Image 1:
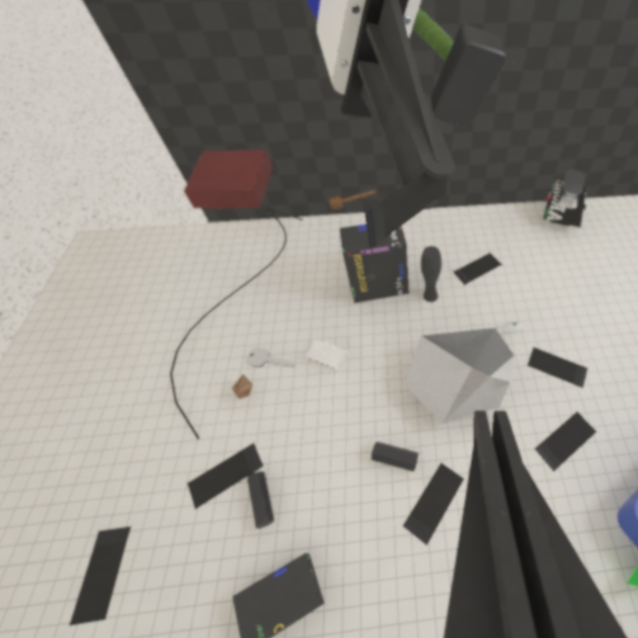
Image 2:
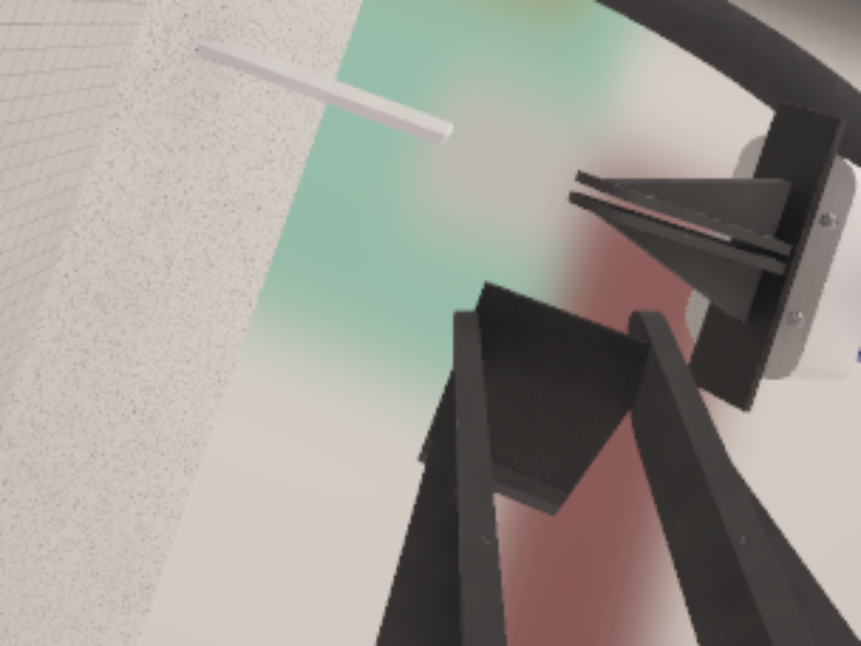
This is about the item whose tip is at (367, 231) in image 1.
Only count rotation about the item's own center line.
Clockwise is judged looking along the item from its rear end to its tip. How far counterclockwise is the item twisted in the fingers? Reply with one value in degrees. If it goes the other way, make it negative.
-18
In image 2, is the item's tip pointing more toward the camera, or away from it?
Away
